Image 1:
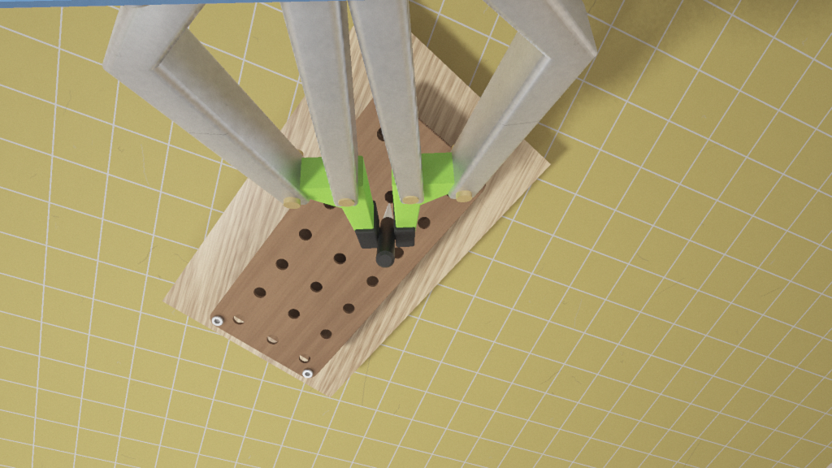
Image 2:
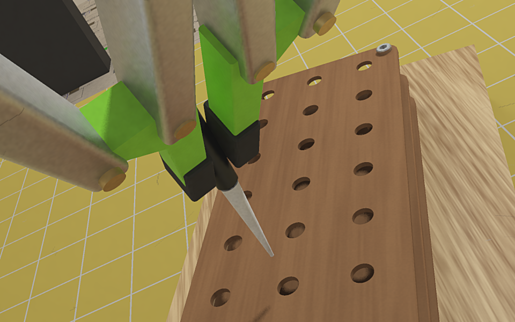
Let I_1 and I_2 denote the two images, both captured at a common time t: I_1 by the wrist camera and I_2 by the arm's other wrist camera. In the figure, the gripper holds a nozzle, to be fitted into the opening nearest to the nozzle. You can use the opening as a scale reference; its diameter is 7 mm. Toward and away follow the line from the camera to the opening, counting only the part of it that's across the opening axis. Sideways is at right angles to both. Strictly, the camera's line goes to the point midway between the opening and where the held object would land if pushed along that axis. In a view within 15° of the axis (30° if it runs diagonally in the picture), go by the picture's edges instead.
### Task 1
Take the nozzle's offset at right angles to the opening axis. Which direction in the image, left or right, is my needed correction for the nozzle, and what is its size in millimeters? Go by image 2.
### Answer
Left, 0.7 mm

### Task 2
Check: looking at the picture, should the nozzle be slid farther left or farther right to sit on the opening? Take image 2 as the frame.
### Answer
Farther left

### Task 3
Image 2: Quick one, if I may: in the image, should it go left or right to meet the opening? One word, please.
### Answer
left
